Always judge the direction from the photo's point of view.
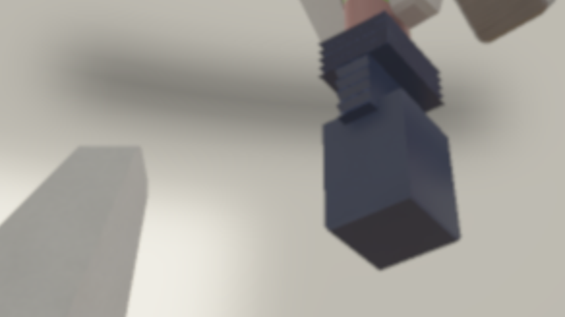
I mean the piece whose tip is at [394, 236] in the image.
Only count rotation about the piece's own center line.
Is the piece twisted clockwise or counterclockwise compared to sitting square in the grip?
clockwise
